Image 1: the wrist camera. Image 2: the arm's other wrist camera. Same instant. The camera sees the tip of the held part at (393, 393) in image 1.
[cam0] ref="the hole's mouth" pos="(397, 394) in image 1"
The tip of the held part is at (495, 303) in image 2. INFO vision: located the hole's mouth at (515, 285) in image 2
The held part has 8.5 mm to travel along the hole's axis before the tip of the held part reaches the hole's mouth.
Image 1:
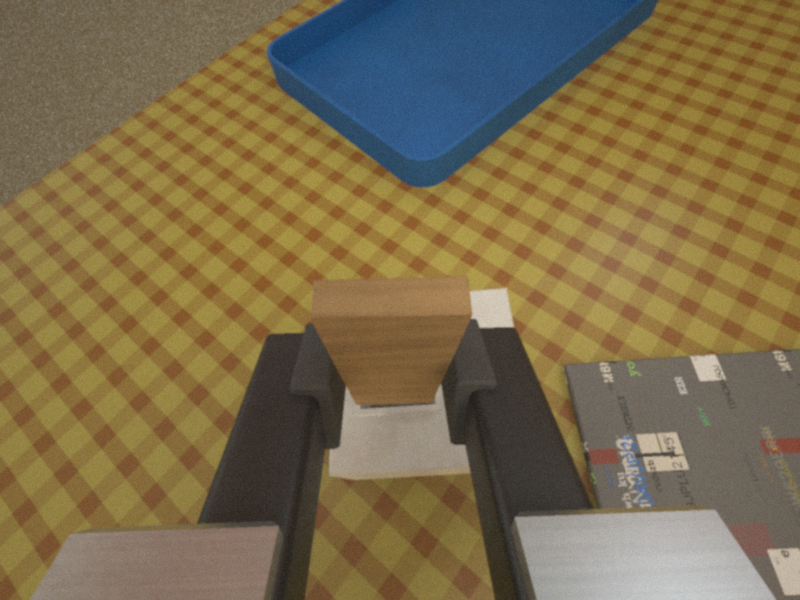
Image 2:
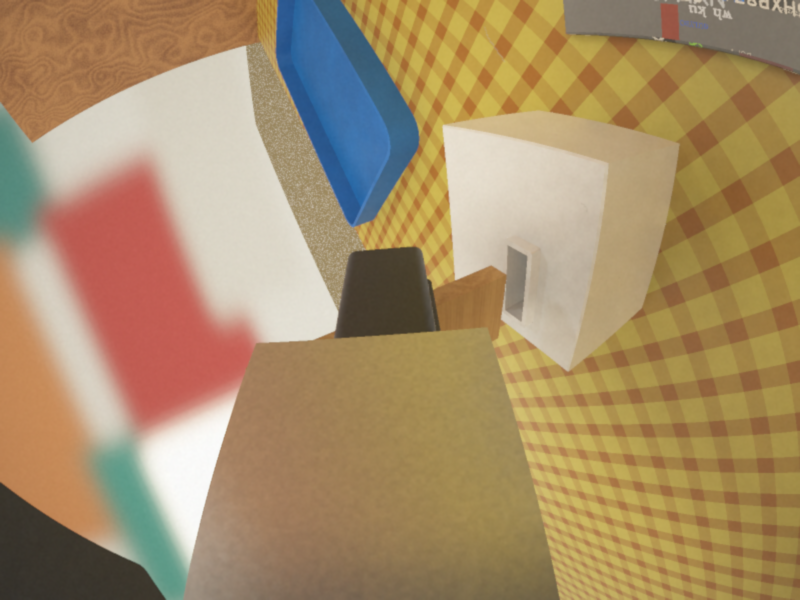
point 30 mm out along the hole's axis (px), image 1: (387, 361)
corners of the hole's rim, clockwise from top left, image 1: (359, 384), (433, 379), (435, 404), (360, 409)
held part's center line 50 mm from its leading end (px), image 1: (391, 319)
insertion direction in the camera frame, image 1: [0.06, 0.43, 0.90]
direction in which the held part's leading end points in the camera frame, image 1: [0.00, 0.41, 0.91]
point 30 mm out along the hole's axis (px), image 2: (417, 336)
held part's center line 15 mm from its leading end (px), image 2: (446, 327)
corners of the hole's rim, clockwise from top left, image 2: (507, 244), (527, 255), (521, 322), (504, 309)
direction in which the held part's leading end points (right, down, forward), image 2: [0.86, -0.35, 0.38]
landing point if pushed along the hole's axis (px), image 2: (520, 289)
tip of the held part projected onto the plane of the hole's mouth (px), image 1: (396, 400)
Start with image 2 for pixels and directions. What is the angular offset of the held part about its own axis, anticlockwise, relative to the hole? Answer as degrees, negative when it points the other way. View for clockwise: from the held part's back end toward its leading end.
-1
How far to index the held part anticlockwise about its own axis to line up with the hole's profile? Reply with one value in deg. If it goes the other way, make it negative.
1
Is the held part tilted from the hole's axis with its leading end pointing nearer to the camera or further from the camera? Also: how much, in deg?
further, 4°
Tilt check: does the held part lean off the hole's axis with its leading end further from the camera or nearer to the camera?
further
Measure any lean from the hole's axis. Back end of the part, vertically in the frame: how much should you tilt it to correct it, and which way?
2°, down
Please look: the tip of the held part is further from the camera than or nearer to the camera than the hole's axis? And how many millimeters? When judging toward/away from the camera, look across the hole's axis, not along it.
nearer, 1.0 mm
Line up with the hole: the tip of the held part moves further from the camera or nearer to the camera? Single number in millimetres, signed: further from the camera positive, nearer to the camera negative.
1.0
